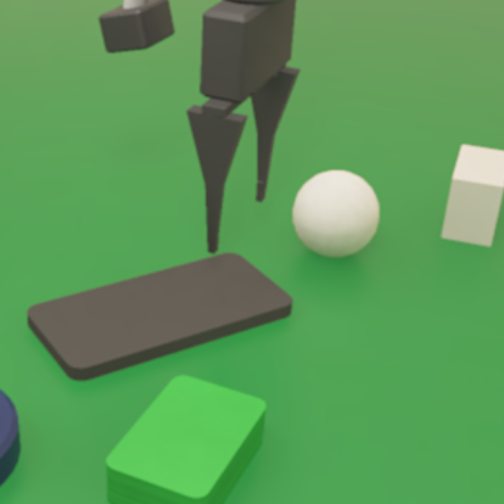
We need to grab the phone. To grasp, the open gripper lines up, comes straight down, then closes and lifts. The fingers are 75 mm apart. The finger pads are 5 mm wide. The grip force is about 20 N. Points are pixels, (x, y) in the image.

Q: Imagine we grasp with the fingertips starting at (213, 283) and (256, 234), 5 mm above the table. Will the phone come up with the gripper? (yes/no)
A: no
